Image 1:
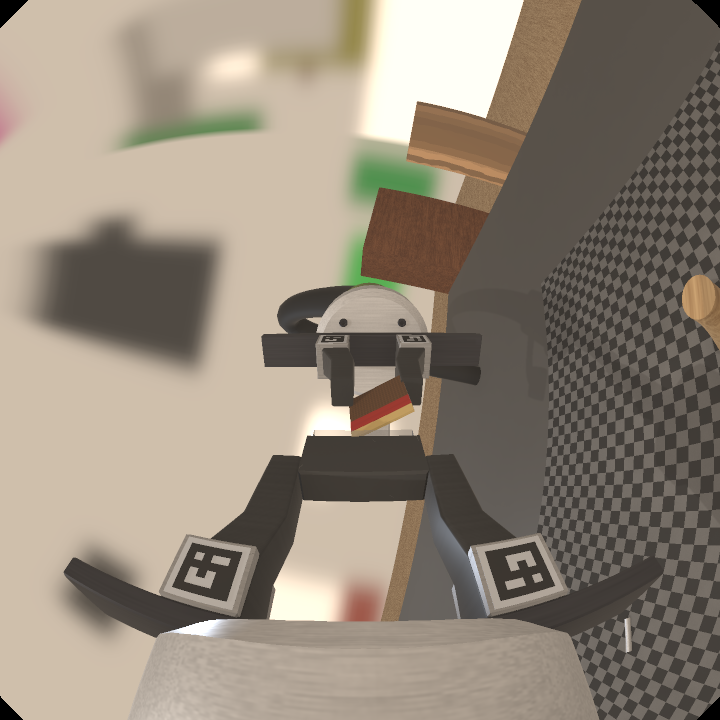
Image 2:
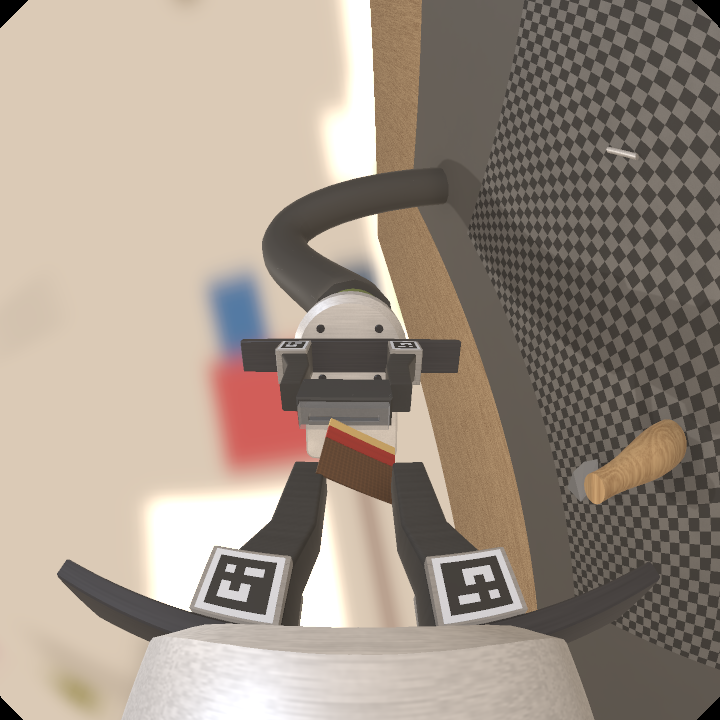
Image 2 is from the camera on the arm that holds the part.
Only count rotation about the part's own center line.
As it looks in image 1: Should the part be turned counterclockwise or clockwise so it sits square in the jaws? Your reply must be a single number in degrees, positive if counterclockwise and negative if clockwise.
-28.2
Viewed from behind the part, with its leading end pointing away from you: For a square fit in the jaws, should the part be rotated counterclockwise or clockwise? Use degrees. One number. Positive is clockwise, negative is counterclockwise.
-28.2
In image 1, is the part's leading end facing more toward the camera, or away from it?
Toward
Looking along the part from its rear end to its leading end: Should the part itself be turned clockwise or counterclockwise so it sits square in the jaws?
Counterclockwise
